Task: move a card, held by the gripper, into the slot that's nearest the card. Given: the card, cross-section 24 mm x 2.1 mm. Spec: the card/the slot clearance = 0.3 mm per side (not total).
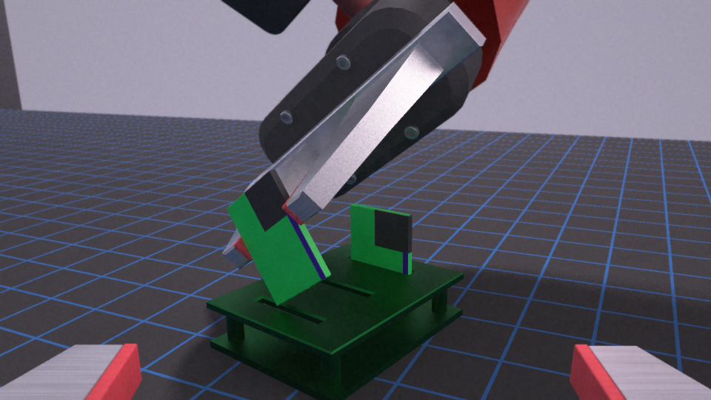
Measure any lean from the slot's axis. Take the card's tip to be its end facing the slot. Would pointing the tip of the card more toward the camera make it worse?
Yes
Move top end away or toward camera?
toward
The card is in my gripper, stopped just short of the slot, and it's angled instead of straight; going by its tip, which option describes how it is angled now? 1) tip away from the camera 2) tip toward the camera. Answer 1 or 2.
2
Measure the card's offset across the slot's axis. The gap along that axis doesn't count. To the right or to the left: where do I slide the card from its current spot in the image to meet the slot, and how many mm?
To the left, 4.3 mm
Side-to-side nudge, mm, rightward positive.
-4.3 mm
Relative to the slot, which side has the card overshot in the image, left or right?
Right
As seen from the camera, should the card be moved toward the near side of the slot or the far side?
far
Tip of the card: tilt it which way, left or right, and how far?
24.6° to the left
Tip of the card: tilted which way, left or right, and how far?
24.6° to the right
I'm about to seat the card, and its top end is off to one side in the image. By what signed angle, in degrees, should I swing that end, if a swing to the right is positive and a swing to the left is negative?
24.6°
